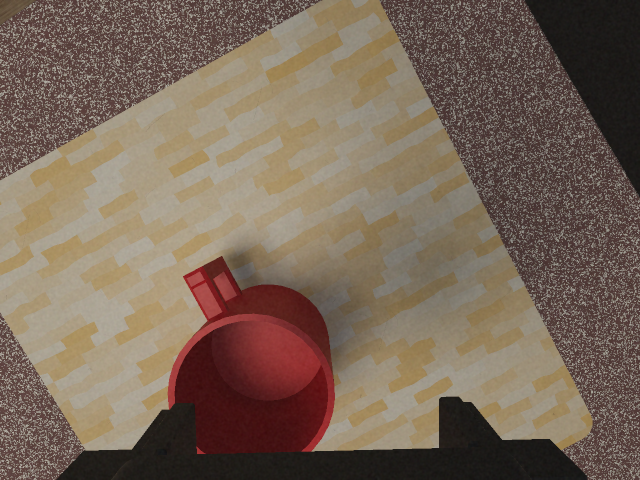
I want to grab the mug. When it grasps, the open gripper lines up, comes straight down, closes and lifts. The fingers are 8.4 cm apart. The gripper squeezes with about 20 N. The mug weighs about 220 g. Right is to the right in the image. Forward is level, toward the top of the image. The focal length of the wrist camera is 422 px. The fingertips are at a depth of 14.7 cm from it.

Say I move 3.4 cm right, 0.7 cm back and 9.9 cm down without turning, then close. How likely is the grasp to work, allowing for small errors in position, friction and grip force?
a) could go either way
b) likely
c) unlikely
b

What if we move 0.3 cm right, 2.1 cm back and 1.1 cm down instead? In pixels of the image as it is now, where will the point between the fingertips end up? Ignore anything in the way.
(324, 473)

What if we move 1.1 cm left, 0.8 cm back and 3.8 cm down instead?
(293, 404)
